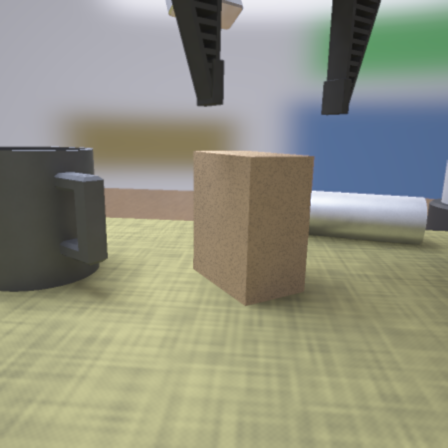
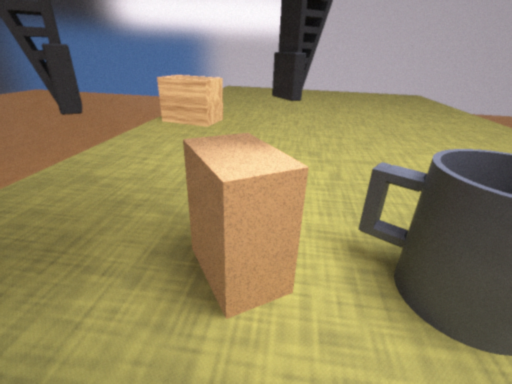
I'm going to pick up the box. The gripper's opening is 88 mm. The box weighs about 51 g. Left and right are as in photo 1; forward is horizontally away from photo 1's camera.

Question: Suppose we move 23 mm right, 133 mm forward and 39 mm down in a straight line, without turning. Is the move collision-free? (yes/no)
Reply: yes
